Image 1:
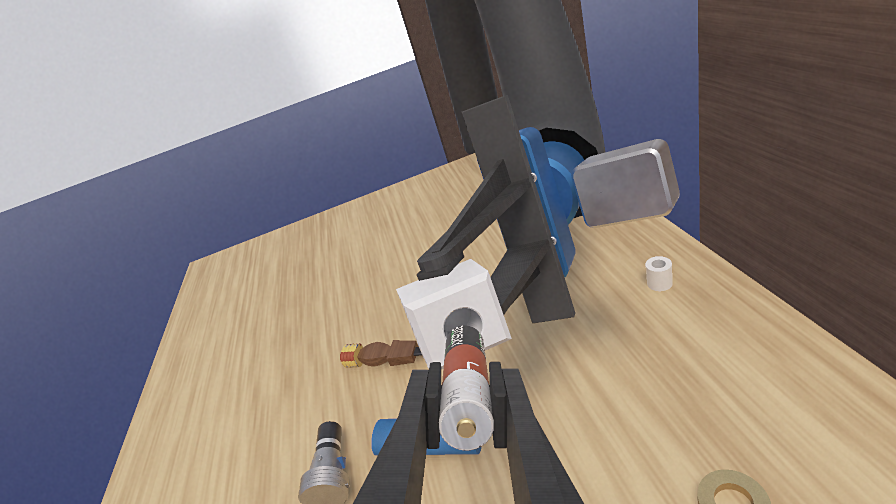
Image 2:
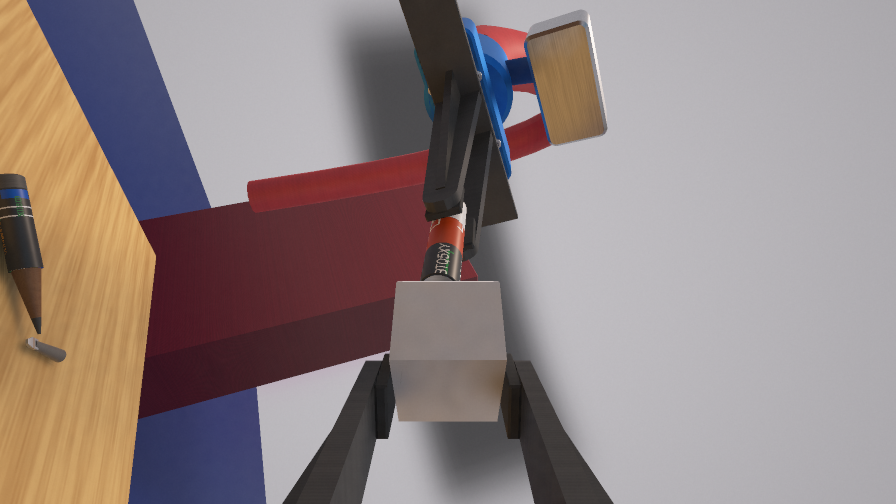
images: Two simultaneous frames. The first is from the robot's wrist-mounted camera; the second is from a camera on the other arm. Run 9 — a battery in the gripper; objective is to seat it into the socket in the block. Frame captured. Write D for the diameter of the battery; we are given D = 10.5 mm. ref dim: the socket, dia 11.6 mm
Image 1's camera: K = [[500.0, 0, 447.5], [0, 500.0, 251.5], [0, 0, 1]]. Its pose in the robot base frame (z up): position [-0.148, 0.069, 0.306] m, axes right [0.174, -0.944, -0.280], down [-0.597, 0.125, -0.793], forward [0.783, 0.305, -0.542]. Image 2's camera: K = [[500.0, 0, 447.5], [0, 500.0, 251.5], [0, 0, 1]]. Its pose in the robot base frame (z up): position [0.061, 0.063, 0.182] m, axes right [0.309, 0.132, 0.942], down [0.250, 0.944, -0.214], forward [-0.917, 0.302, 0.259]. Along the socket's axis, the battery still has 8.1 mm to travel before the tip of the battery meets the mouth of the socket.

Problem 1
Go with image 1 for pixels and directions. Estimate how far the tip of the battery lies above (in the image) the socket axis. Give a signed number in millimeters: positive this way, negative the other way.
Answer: -1.7
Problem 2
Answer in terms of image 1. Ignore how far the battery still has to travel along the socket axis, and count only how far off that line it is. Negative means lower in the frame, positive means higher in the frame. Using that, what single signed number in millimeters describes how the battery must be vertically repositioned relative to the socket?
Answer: +1.7 mm
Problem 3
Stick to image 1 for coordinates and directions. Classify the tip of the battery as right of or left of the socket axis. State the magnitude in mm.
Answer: Left, 1.7 mm
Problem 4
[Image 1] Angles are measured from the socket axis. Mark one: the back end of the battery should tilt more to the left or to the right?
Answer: right
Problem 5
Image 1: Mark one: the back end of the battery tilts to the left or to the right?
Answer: left
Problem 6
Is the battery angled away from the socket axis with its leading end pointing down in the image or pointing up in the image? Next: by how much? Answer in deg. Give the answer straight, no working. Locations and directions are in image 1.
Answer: Up, 1 degree
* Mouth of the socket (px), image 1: [463, 327]
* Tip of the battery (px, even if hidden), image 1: [464, 343]
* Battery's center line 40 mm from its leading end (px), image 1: [466, 415]
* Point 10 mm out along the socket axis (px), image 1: [472, 339]
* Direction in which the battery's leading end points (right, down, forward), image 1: [0.03, -0.18, 0.98]
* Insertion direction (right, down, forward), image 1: [-0.21, -0.16, 0.96]
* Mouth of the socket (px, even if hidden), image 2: [442, 310]
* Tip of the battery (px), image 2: [438, 290]
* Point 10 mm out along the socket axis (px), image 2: [443, 279]
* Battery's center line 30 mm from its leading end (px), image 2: [447, 230]
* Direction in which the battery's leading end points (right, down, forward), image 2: [-0.07, 0.54, -0.84]
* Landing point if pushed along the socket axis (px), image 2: [438, 315]
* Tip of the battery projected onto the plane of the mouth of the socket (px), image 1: [458, 333]
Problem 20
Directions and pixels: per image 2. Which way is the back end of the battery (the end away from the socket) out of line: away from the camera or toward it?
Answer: Away from the camera
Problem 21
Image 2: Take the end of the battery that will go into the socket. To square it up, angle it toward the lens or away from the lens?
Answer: Away from the lens
